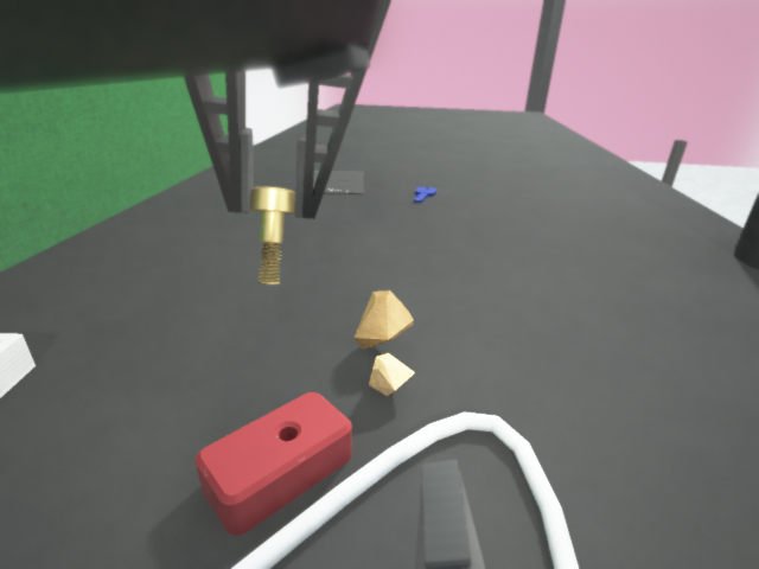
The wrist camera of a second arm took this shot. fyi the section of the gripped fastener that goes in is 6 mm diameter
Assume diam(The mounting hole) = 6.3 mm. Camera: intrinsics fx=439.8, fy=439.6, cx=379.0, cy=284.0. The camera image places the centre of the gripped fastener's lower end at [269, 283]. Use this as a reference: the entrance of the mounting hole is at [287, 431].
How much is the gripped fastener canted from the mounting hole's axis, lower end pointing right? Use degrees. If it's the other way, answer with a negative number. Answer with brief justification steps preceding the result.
Lower end at [269, 283]
20 mm back along its center line: [273, 207]
If it were straight, that would be at [261, 211]
The difference has a component of 12.0 px right
At about 4.04 px/mm, that's 12.0 / 4.04 = 3.0 mm
Its top leans asin(3.0 / 20) = 9° that way, so its lower end points left
Answer: -9
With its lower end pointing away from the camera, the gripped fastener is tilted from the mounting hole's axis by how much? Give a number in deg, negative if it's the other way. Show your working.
If it were straight, the gripped fastener would be seen about 63° from end-on
It's seen about 85° from end-on
Its top leans 85 - 63 = 22° away from the camera, so its lower end points towards the camera
Answer: -22
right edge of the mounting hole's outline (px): [297, 429]
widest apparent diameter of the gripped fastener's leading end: 22 px
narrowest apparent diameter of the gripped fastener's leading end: 2 px
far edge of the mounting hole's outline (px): [287, 424]
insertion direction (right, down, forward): [-0.03, 0.88, 0.47]
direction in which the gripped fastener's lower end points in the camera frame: [-0.07, 0.99, 0.07]
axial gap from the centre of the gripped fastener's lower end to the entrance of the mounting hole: 55.9 mm
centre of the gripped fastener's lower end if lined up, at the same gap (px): [273, 280]
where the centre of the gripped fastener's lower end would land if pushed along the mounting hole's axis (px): [284, 434]
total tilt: 24 degrees
